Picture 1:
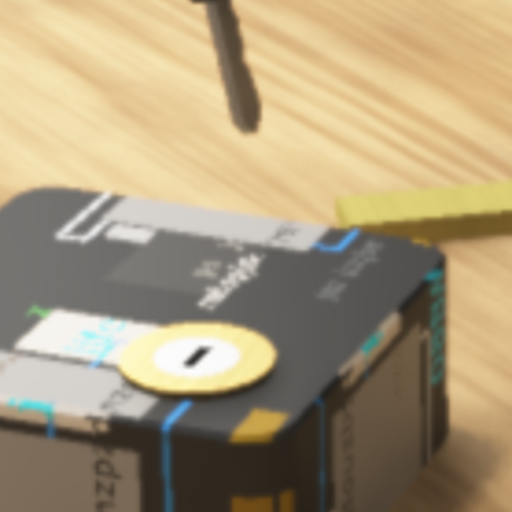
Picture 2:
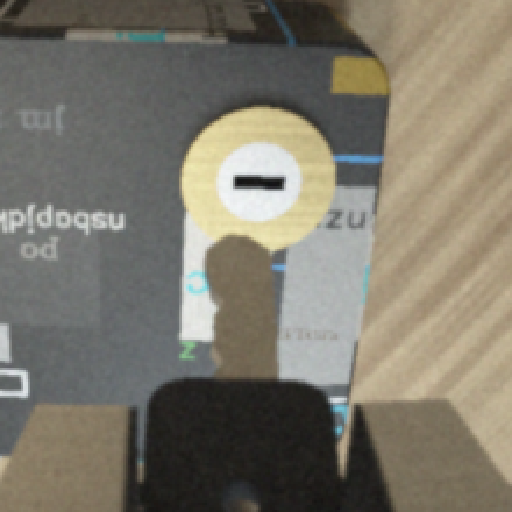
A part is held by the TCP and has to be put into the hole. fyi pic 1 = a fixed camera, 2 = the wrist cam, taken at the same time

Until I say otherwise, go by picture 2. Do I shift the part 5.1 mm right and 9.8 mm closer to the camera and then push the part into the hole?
No. That move goes the wrong way. Swing the part's tail end 6 degrees right and 12 degrees closer to the camera, pivoting on its tip. Shift the part 5.1 mm right and 9.8 mm farther from the camera. Then slide it straight in.
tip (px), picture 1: (251, 132)
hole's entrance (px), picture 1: (196, 357)
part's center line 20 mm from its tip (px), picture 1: (224, 20)
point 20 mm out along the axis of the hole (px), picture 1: (193, 252)
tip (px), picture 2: (236, 240)
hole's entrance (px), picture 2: (259, 182)
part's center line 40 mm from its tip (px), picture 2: (241, 504)
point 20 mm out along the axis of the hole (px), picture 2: (272, 231)
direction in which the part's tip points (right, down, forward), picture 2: [0.05, -0.58, 0.81]
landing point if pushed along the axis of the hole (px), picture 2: (218, 136)
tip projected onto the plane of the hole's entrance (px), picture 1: (257, 346)
